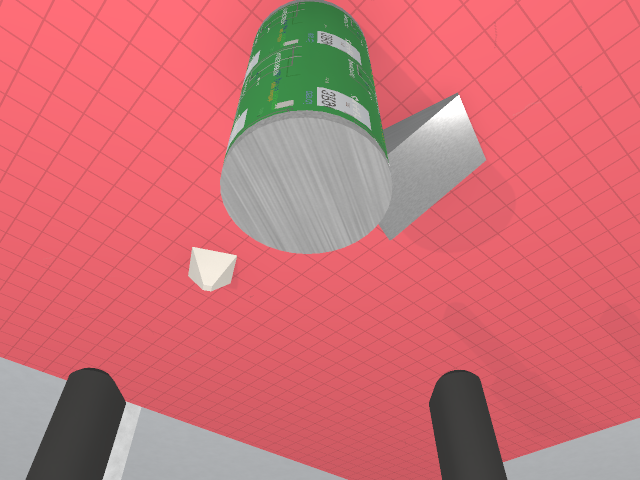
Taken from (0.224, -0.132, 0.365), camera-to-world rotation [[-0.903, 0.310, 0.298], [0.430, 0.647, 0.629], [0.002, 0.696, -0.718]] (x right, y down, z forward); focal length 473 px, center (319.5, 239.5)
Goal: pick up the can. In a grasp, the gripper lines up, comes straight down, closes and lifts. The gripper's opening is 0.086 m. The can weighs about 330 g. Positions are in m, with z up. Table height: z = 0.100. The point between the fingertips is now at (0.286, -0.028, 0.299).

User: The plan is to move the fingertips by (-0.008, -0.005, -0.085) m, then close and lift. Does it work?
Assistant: Yes.

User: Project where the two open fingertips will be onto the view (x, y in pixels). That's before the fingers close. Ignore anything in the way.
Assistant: (192, 177) and (409, 179)

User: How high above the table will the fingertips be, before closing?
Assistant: 0.114 m

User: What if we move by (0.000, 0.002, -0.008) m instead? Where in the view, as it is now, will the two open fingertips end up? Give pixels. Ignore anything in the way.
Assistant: (134, 365) and (428, 366)

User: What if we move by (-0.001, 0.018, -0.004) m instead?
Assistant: (169, 400) and (449, 402)

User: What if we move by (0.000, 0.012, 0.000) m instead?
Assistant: (150, 404) and (442, 405)
